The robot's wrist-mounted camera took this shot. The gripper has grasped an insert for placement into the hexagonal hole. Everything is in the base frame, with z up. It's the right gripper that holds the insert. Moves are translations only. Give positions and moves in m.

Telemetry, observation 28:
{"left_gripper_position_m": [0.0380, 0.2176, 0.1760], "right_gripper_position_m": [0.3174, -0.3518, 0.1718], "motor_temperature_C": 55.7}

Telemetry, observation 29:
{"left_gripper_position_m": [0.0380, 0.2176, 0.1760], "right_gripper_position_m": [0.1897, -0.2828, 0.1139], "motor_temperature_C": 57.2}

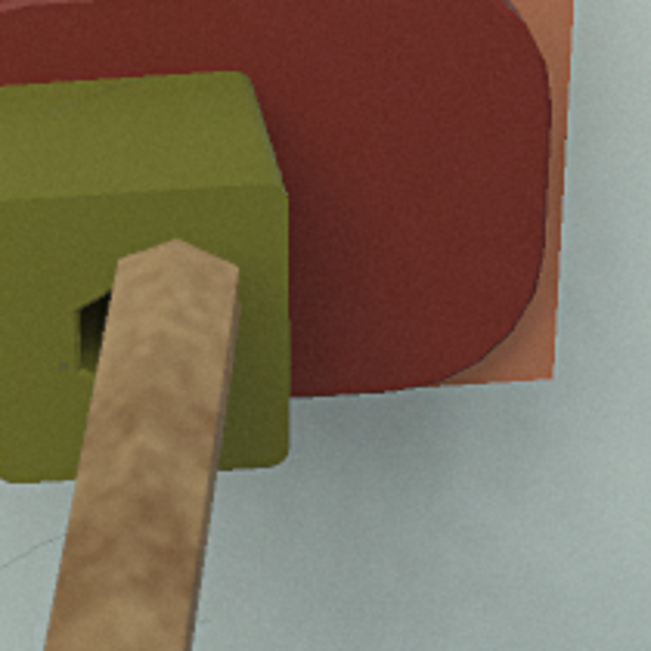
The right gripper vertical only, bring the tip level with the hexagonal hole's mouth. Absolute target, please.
[0.1897, -0.2828, 0.1049]
